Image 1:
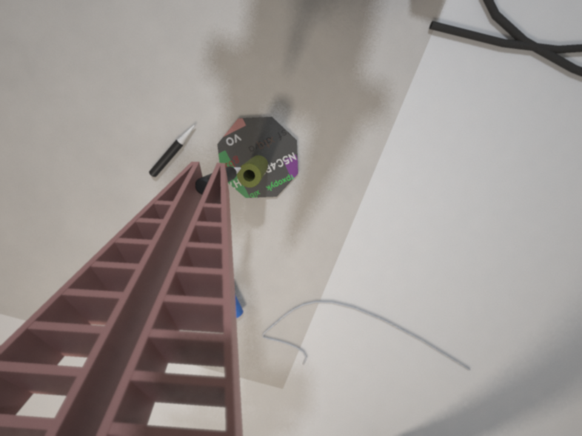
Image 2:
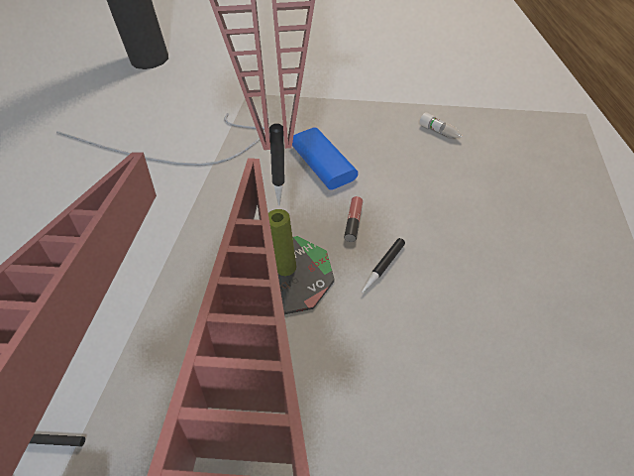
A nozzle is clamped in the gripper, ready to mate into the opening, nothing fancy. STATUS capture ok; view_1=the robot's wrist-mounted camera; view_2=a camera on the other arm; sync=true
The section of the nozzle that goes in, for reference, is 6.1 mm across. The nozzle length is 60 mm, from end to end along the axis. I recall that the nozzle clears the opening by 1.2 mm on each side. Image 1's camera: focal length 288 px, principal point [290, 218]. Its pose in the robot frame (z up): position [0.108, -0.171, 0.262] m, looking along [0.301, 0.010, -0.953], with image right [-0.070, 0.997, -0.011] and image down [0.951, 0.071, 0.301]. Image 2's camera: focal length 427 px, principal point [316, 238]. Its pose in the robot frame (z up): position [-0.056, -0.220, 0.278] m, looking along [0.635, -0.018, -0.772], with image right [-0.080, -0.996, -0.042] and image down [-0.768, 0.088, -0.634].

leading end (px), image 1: [239, 168]
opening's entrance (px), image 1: [249, 175]
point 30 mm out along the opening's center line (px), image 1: [241, 183]
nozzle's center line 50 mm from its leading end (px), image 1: [211, 182]
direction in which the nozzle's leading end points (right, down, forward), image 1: [0.10, -0.29, 0.95]
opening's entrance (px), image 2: [277, 217]
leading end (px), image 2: [279, 205]
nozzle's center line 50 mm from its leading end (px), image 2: [277, 141]
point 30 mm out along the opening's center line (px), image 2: [272, 185]
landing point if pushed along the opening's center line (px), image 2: [282, 225]
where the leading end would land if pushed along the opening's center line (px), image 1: [244, 164]
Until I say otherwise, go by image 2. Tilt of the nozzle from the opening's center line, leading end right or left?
left
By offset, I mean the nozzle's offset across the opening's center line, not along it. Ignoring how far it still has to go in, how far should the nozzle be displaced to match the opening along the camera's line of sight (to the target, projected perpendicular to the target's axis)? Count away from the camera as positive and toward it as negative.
+7.8 mm
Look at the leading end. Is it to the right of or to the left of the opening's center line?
right
